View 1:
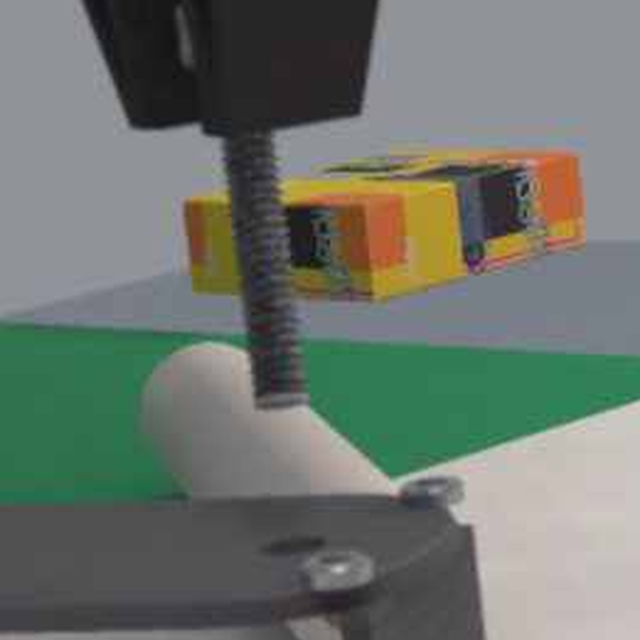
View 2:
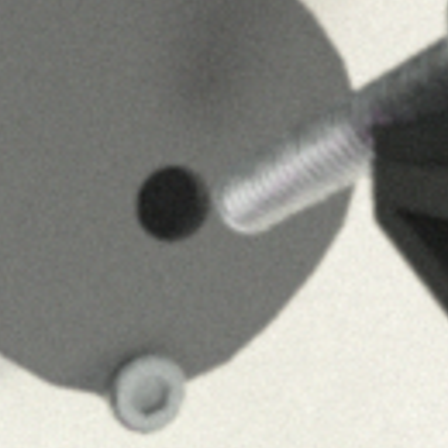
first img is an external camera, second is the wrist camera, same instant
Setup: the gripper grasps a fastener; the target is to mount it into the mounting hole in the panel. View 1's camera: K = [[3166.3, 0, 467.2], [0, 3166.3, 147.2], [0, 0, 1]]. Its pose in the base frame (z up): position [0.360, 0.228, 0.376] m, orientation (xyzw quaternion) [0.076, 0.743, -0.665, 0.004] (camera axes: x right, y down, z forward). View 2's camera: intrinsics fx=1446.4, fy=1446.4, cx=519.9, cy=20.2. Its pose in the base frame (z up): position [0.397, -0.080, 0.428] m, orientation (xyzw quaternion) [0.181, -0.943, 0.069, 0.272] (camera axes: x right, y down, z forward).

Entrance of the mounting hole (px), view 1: (292, 546)
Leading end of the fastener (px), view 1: (281, 404)
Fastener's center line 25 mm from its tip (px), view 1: (251, 166)
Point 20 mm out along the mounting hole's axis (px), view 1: (269, 351)
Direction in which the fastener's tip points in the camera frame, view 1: [0.14, 0.96, -0.24]
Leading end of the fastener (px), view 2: (245, 199)
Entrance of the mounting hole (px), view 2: (173, 203)
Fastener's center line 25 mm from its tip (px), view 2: (414, 103)
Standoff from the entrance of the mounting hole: 14 mm
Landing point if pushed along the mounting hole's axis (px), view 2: (186, 187)
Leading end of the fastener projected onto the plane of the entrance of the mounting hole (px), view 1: (297, 541)
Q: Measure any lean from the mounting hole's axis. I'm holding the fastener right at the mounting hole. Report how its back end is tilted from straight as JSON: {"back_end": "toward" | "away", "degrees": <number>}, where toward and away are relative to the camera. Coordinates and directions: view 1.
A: {"back_end": "away", "degrees": 21}
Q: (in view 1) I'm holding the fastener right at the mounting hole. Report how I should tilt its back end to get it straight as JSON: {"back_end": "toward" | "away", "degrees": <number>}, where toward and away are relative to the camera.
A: {"back_end": "toward", "degrees": 21}
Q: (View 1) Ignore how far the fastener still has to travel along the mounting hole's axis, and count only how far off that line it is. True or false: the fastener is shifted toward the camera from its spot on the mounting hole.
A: False
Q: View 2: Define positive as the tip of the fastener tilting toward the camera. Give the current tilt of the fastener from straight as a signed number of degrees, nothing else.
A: 3
